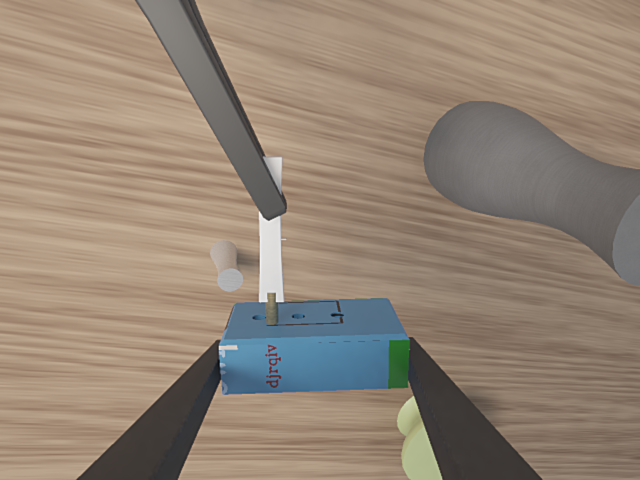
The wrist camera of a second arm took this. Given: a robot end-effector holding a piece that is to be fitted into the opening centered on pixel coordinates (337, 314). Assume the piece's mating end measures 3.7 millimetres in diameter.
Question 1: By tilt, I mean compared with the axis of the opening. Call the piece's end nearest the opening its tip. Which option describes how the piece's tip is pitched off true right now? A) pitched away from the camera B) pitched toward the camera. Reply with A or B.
A
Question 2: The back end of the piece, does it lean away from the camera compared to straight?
No
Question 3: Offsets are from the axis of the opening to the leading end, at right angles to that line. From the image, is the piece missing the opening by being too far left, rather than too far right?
Yes
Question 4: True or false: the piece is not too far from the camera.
True
